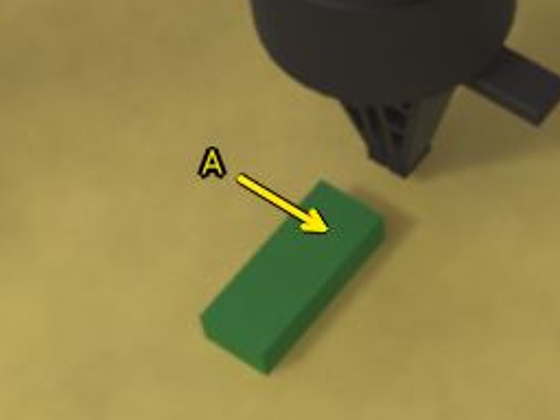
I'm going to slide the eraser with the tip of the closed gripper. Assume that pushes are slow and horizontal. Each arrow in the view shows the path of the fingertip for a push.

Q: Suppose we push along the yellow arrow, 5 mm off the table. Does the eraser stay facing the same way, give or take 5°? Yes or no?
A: No
